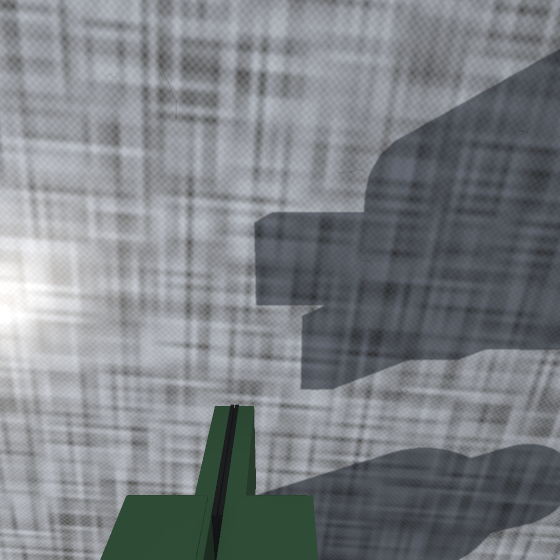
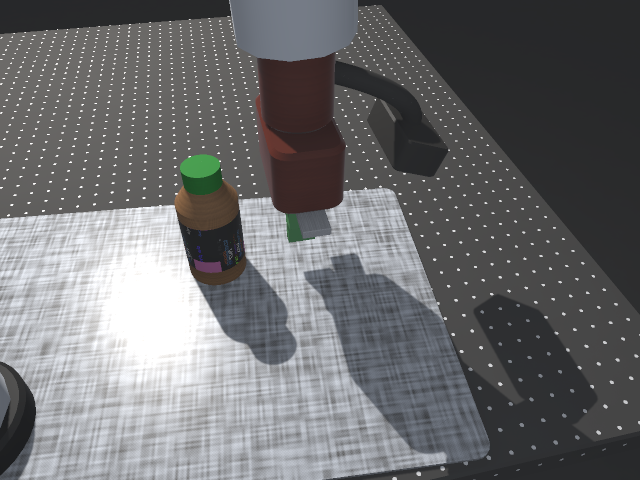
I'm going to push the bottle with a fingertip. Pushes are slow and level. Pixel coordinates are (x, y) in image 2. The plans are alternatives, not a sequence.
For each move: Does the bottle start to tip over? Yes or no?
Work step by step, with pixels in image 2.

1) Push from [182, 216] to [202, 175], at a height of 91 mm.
Center of mass: [211, 225]
The push is 91 mm up, and the edge of the base is 23 mm past the center of mass.
Tipping takes table friction over about 0.3, and most tables have more.
Answer: Yes

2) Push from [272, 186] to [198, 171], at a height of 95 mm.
Center of mass: [211, 225]
The push is 95 mm up, and the edge of the base is 23 mm past the center of mass.
Tipping takes table friction over about 0.2, and most tables have more.
Answer: Yes
